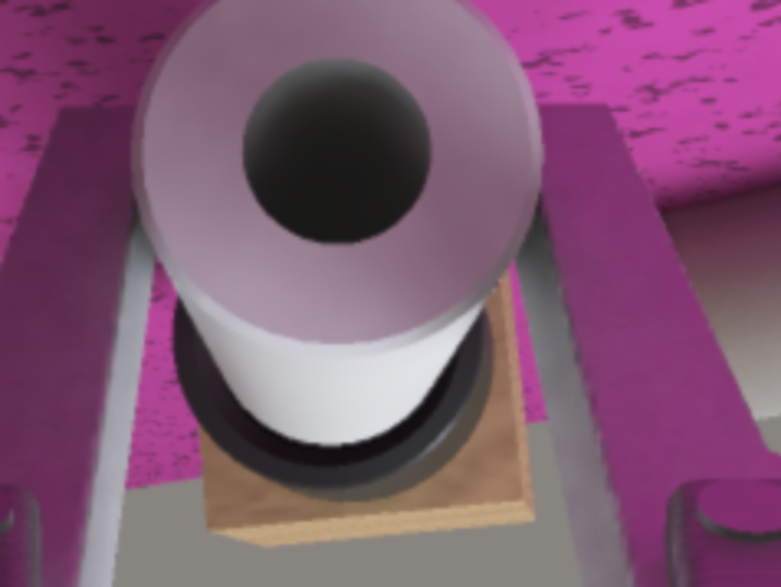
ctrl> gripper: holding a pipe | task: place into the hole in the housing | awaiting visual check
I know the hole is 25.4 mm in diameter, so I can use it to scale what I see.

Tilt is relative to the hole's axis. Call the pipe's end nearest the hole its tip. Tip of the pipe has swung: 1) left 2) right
1
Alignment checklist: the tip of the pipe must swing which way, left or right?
right
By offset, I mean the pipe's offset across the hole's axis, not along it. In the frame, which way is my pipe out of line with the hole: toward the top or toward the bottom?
bottom
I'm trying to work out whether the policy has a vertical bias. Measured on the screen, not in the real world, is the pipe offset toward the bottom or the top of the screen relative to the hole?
Bottom
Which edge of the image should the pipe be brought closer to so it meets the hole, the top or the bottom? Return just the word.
top
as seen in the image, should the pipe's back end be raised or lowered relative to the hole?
it should be raised.
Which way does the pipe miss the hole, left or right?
right
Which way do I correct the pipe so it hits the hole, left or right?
left
